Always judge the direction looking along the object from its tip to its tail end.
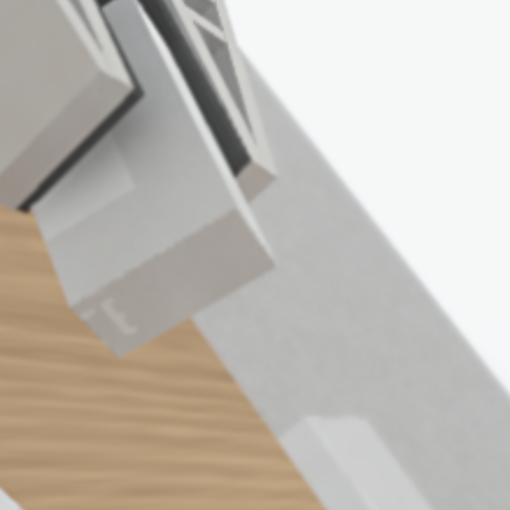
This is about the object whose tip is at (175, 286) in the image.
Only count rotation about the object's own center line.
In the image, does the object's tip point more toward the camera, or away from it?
Toward
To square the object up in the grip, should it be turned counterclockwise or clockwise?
Counterclockwise
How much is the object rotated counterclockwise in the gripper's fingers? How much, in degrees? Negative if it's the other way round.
-18
